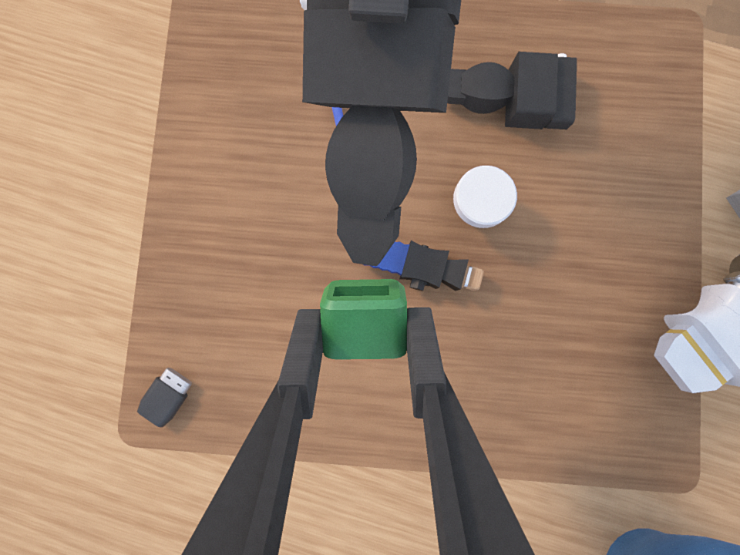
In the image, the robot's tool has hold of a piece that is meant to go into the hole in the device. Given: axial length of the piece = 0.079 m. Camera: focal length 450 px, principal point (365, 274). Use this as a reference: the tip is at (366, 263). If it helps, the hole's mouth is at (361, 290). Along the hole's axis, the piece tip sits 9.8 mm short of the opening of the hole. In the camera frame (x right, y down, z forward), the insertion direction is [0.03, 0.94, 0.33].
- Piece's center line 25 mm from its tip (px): (371, 180)
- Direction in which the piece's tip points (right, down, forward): [-0.06, 0.95, 0.31]
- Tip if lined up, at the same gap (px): (360, 261)
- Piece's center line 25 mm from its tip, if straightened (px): (364, 180)
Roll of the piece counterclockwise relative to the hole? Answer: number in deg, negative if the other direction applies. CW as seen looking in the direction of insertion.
-17
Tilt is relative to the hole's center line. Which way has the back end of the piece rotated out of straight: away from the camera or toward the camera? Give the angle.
Away from the camera, 2°
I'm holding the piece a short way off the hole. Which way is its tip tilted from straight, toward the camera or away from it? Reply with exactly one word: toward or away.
toward
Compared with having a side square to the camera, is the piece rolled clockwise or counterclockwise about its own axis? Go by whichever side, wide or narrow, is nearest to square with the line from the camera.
Clockwise
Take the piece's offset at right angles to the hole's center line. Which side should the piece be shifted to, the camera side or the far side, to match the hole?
The far side, 2 mm.
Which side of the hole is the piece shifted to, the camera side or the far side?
The camera side, 2 mm.
